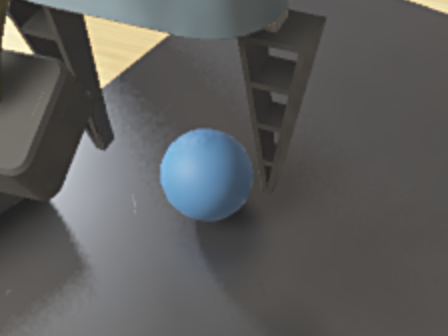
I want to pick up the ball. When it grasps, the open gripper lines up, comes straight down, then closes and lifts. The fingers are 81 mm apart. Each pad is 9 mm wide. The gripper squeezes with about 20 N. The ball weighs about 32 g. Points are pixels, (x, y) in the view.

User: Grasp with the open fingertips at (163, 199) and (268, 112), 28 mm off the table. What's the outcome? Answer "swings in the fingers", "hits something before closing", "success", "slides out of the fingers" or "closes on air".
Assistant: success
